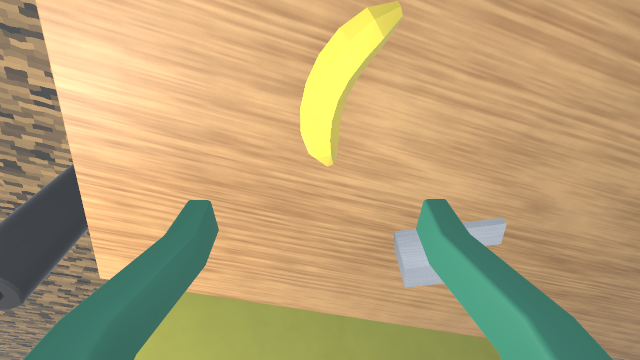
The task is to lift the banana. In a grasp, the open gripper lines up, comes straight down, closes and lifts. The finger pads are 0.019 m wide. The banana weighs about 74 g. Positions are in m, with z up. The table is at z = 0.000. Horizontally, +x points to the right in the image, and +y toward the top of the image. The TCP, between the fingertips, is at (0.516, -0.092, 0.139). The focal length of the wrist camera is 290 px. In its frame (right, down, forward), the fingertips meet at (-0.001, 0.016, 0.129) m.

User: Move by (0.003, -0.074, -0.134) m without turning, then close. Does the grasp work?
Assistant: No.

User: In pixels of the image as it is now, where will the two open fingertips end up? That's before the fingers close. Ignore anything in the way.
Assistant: (273, 176) and (367, 176)

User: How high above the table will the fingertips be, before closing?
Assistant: 0.005 m

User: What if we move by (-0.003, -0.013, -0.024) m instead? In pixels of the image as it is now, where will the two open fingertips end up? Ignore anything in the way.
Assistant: (226, 202) and (395, 202)

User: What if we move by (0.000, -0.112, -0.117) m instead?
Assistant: (272, 217) and (363, 217)

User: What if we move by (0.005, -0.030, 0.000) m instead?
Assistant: (238, 259) and (417, 258)

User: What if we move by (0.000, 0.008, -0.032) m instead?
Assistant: (229, 161) and (405, 160)

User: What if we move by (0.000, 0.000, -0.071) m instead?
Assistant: (246, 139) and (387, 139)

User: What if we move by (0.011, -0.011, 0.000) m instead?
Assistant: (242, 233) and (438, 232)

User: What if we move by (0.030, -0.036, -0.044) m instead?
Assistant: (293, 209) and (435, 209)

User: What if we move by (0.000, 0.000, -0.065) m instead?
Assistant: (244, 144) and (389, 143)
